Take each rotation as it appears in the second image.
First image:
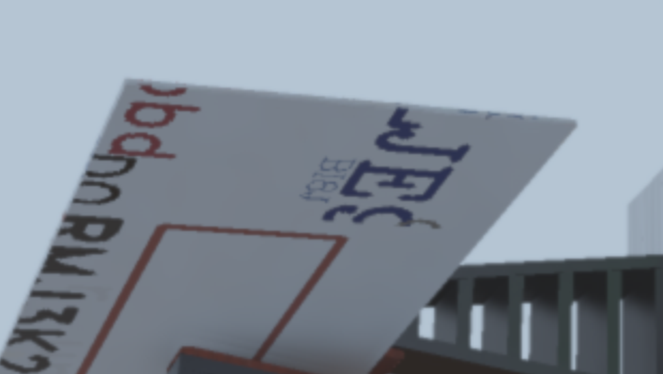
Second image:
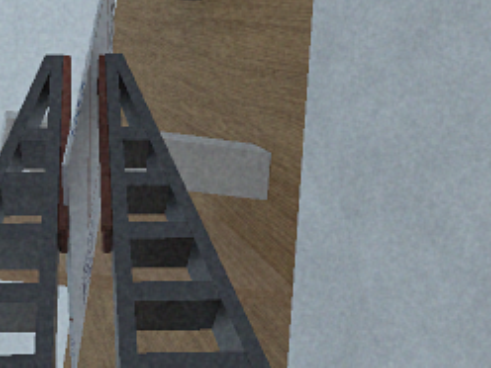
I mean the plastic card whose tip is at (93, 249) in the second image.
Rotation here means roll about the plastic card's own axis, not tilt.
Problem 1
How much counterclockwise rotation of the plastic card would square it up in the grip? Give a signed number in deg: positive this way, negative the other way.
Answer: 10
